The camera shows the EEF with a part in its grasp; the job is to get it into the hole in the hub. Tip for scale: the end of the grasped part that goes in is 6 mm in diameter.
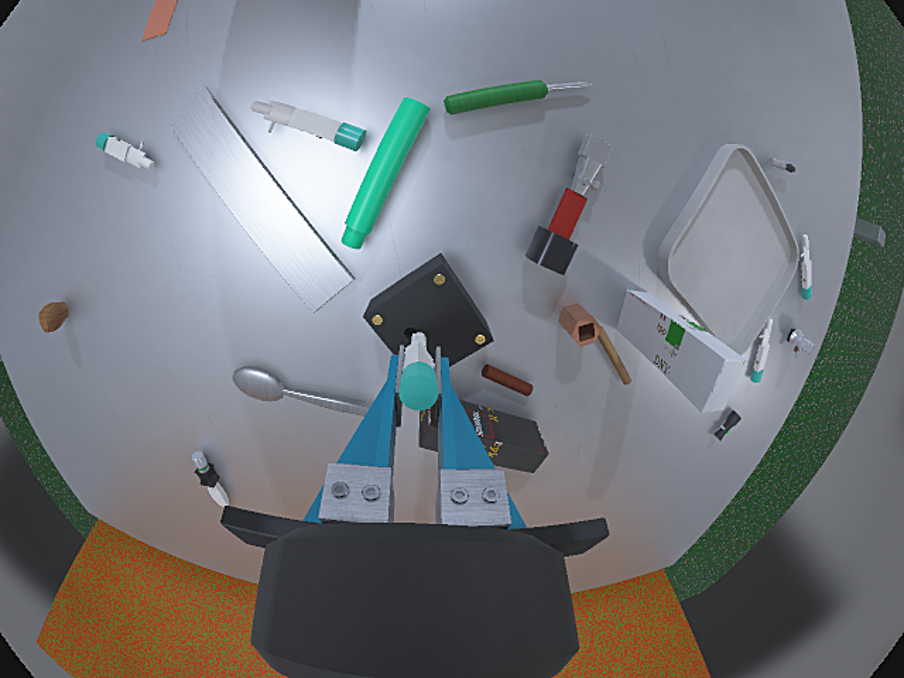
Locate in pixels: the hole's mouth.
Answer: (410, 333)
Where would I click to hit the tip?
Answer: (419, 337)
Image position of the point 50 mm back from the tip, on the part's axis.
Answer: (418, 373)
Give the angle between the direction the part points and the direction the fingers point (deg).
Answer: 25 degrees
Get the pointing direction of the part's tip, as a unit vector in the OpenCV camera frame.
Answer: [-0.09, -0.23, 0.97]
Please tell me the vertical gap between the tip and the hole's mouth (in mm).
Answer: 4.4 mm
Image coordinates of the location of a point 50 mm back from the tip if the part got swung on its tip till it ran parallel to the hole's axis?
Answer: (416, 397)
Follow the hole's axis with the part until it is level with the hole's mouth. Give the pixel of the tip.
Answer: (419, 333)
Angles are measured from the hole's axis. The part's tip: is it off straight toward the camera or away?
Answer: Away, by 11°.
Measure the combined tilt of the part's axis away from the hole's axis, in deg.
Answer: 11 degrees
